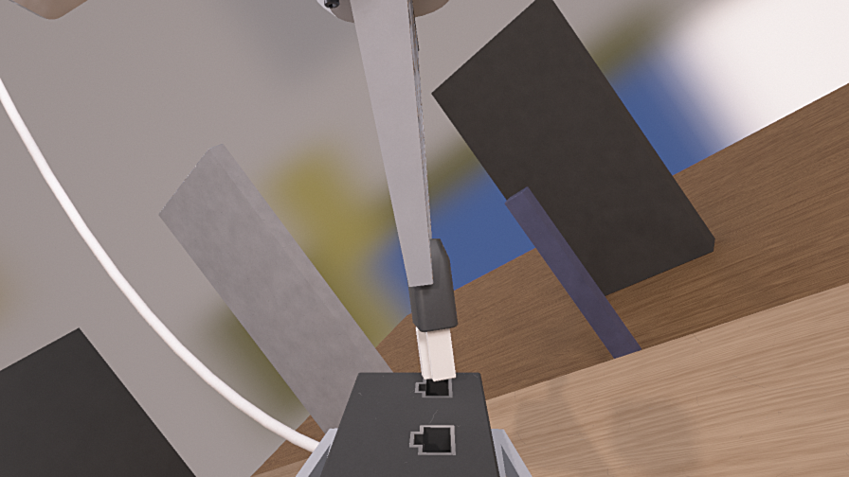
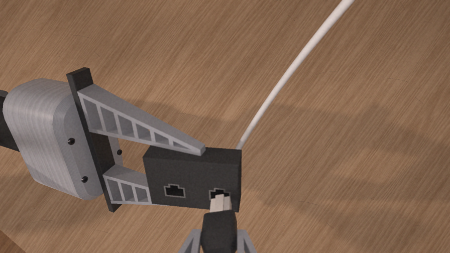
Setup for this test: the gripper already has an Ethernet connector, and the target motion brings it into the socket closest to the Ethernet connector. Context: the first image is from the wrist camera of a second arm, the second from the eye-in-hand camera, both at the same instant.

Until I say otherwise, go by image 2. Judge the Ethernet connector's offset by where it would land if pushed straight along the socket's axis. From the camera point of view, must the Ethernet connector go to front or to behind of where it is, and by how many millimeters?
To front, 0.9 mm
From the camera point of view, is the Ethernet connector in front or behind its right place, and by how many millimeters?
Behind, 0.9 mm
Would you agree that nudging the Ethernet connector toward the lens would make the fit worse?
No
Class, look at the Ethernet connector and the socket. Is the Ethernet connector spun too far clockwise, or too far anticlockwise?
anticlockwise
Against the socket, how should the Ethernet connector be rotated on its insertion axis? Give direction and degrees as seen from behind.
Clockwise 10.8°
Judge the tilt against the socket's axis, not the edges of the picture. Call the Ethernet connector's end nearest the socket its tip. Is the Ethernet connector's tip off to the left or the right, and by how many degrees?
The left, 5.7°
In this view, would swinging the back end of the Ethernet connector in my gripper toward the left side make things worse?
No
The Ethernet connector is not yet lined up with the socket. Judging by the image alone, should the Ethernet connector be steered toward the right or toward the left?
Toward the left
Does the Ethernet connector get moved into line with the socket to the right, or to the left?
left
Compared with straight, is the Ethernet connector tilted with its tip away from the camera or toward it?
It's tilted with its tip away from the camera.
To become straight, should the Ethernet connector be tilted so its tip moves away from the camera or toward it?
It should be tilted so its tip moves toward the camera.
